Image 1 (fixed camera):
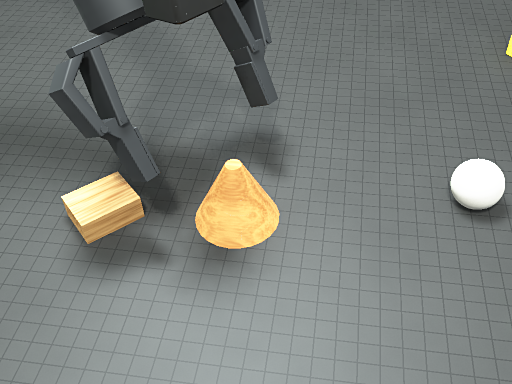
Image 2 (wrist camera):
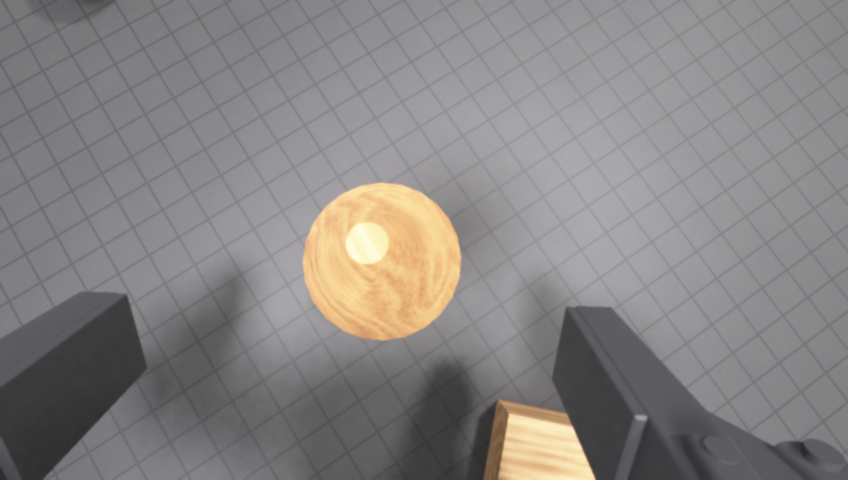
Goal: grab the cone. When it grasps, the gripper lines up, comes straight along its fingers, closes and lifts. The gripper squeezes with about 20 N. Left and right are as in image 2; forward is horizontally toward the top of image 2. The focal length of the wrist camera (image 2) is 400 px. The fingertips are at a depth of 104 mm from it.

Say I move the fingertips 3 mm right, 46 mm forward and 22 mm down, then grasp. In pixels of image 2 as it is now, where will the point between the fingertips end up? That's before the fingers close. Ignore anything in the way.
(374, 186)

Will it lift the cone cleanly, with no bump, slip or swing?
No
